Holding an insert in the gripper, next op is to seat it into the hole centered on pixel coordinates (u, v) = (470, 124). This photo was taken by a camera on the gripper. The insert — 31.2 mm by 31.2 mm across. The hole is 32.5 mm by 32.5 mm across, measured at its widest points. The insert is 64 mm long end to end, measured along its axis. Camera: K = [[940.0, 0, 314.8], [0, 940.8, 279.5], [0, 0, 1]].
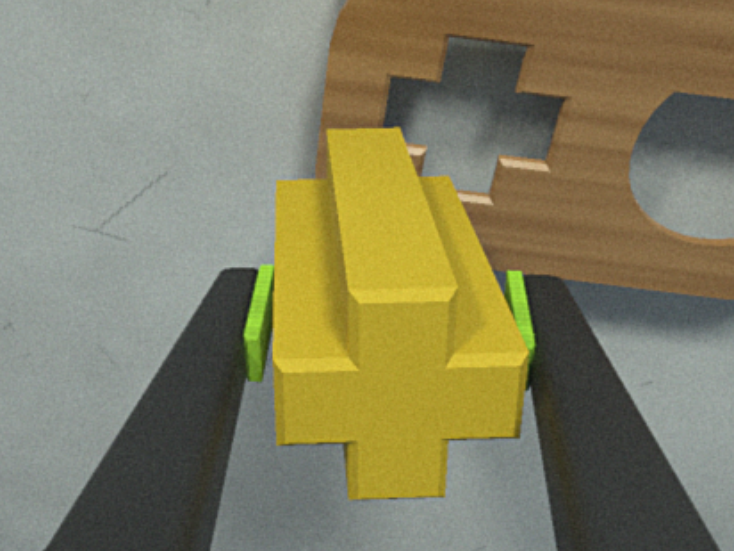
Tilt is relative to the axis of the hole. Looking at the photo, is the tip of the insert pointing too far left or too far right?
It's pointing too far left.
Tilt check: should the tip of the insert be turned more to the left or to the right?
right
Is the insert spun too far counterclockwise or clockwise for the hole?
Counterclockwise
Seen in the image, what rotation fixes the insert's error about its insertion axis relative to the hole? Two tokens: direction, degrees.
clockwise 7
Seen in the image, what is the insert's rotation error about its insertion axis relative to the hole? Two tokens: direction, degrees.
anticlockwise 7
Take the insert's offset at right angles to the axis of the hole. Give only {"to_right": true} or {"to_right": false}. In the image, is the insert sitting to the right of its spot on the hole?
{"to_right": false}
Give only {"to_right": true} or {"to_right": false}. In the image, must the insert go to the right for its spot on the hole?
{"to_right": true}
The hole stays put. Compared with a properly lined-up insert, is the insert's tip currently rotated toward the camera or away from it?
The tip is rotated 12° away from the camera.
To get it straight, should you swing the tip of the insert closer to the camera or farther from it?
closer
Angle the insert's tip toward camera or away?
toward
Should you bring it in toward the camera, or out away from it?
In toward the camera
